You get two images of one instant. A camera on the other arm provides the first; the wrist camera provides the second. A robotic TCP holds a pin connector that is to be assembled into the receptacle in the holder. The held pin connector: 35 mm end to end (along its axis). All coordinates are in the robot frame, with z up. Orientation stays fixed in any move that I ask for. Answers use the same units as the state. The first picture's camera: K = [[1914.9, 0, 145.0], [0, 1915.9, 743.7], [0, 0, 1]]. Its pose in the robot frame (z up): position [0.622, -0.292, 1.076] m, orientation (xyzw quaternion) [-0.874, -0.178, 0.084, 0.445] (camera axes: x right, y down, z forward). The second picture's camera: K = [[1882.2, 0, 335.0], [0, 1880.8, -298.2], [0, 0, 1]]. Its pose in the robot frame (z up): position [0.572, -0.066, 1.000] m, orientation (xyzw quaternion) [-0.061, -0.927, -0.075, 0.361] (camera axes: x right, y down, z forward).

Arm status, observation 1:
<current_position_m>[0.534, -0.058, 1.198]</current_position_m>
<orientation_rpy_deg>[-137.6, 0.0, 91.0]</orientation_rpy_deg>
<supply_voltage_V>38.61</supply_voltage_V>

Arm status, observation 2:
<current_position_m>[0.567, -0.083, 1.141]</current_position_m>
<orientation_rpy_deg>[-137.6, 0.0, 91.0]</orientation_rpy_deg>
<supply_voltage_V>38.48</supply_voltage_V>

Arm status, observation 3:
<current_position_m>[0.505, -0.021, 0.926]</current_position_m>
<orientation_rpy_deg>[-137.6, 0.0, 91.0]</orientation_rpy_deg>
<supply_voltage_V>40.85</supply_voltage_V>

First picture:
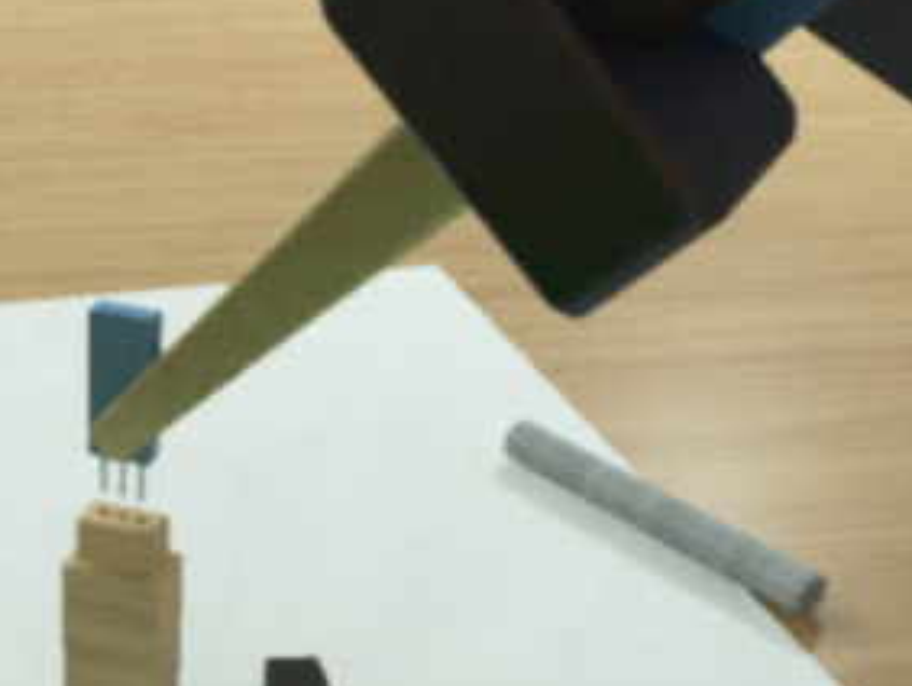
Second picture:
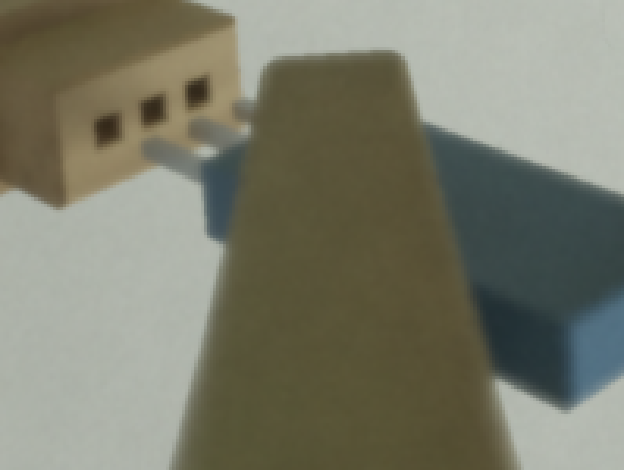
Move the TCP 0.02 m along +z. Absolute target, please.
[0.505, -0.021, 0.946]

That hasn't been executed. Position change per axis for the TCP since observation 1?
[-0.029, 0.037, -0.272]

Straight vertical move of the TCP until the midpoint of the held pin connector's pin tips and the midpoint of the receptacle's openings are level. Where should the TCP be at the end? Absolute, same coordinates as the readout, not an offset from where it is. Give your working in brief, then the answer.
Now at [0.505, -0.021, 0.926]
Move by [0.000, 0.000, -0.004]
x: 0.505 + 0.000 = 0.505
y: -0.021 + 0.000 = -0.021
z: 0.926 - 0.004 = 0.922
Answer: [0.505, -0.021, 0.922]
